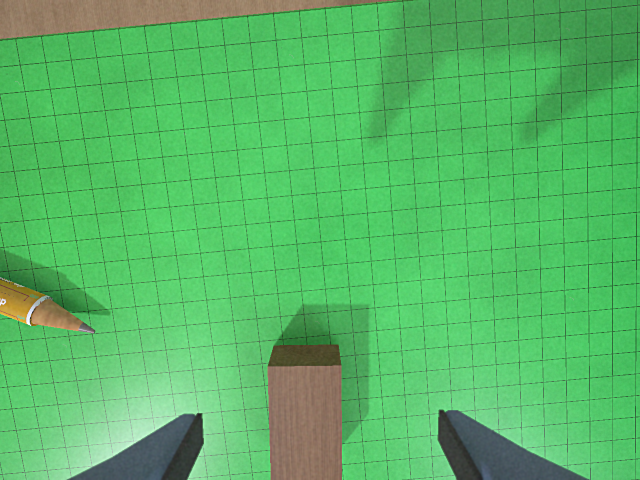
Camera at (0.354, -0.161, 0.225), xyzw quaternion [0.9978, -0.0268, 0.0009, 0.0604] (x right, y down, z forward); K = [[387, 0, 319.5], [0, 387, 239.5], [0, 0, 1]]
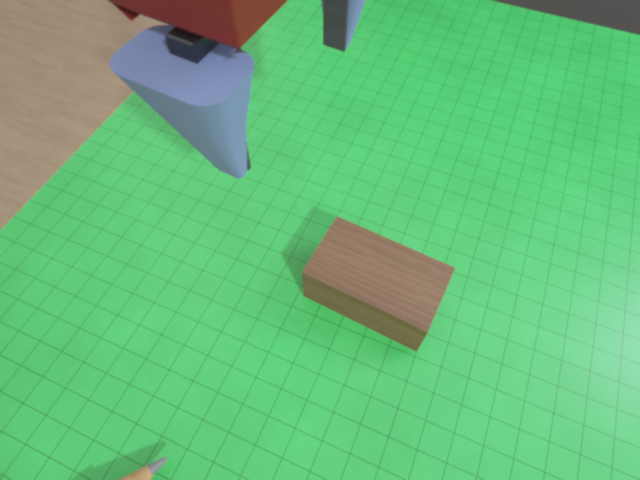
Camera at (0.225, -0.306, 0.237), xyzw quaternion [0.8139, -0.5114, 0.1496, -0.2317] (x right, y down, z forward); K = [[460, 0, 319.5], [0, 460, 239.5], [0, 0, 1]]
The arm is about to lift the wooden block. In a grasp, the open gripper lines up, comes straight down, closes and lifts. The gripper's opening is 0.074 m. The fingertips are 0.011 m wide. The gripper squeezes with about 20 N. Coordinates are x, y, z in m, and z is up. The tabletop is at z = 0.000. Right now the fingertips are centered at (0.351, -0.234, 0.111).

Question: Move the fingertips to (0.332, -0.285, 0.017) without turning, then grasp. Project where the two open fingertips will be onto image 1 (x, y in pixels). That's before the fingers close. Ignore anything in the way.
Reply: (227, 413) and (356, 411)

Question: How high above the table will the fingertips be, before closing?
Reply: 0.017 m

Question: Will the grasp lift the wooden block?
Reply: Yes

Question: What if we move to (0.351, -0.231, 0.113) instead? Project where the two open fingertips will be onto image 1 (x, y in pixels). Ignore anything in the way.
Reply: (201, 421) and (439, 418)
